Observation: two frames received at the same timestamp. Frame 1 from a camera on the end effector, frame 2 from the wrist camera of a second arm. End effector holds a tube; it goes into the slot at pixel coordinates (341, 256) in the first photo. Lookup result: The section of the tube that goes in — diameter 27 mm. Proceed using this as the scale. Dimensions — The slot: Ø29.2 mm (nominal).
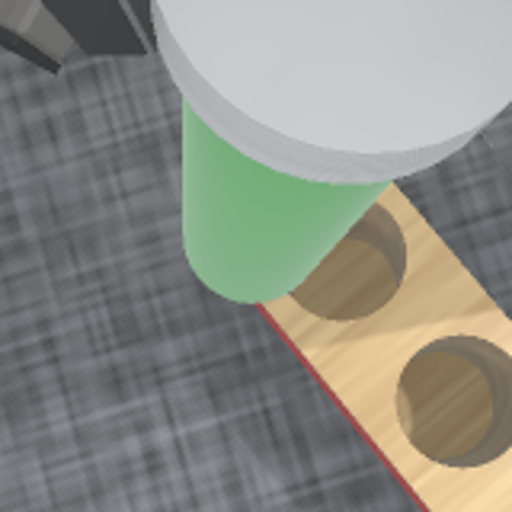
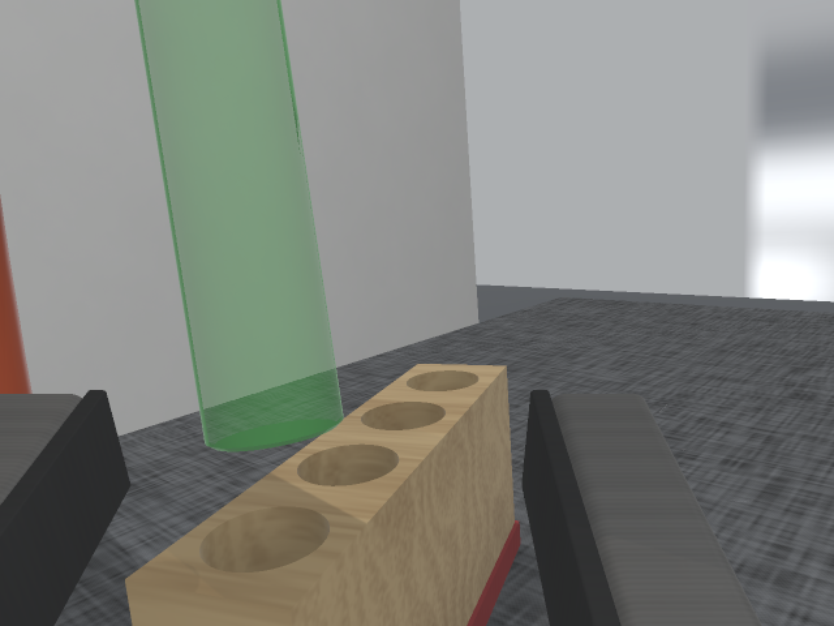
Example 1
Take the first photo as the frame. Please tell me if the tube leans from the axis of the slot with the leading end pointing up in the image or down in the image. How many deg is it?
0°
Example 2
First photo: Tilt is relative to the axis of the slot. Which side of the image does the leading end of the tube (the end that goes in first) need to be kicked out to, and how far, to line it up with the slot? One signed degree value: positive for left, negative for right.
-9°
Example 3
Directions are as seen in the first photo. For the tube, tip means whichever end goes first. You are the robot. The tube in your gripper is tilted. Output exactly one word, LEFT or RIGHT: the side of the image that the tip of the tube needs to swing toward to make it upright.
RIGHT
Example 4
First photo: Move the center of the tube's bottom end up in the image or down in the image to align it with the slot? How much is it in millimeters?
0.3 mm up
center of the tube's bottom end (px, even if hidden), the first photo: (251, 235)
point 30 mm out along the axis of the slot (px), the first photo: (340, 233)
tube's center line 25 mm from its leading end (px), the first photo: (260, 213)
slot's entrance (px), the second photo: (265, 536)
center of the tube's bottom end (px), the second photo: (276, 434)
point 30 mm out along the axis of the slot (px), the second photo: (250, 411)
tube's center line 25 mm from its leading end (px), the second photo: (257, 308)
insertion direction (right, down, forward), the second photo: [0.07, 0.98, 0.18]
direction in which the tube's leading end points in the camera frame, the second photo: [0.14, 0.99, 0.04]
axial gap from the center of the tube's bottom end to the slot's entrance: 29.7 mm
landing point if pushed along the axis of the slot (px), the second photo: (292, 570)
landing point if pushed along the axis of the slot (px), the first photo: (263, 258)
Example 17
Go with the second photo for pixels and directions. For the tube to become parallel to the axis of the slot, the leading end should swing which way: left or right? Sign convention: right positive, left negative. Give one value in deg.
-2
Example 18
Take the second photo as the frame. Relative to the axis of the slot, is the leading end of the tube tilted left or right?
right
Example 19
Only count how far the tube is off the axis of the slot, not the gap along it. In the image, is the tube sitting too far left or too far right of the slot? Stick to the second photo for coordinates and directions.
Right
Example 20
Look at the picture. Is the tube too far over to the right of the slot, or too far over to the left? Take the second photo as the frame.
right
